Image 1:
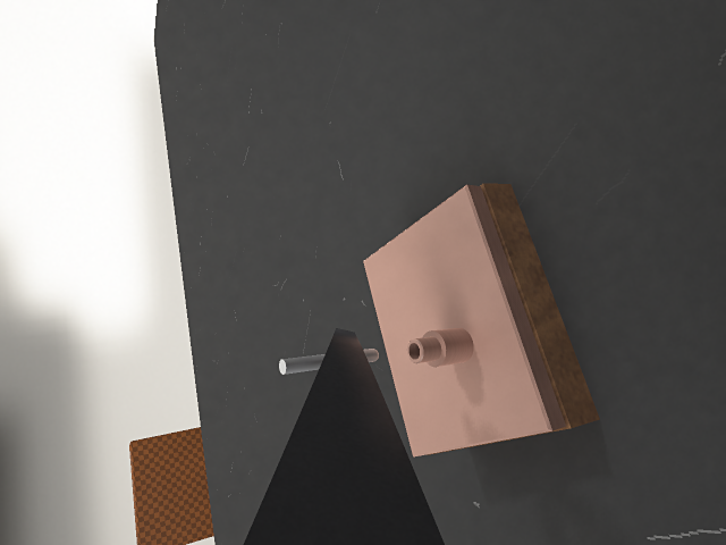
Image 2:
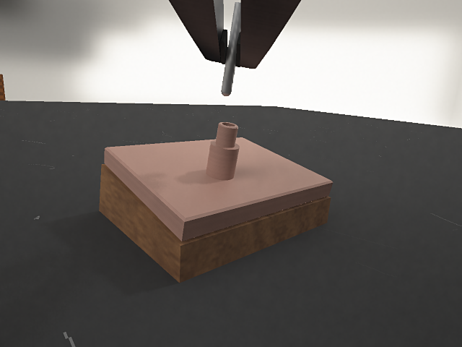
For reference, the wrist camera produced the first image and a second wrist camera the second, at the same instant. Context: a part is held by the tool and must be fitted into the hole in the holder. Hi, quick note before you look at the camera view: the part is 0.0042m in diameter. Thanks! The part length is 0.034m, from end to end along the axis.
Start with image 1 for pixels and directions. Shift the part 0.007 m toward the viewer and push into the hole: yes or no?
Yes. It's already straight, so go ahead.
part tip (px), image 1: x=377, y=354
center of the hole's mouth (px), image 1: x=414, y=351
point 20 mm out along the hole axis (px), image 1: x=364, y=357
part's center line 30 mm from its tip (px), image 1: x=294, y=365
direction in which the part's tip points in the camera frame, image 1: [0.80, 0.01, 0.60]
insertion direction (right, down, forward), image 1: [0.80, 0.01, 0.60]
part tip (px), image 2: x=225, y=96
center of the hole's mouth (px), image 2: x=228, y=124
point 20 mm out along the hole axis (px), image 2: x=237, y=72
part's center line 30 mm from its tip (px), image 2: x=238, y=14
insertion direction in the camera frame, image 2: [-0.17, 0.92, 0.36]
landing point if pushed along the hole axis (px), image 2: x=221, y=119
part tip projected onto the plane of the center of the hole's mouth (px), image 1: x=400, y=351
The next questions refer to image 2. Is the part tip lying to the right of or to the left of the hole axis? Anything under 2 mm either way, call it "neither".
left
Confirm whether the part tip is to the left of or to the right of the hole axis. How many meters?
left, 0.003 m
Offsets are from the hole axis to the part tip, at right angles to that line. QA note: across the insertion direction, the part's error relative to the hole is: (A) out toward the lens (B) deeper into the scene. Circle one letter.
B
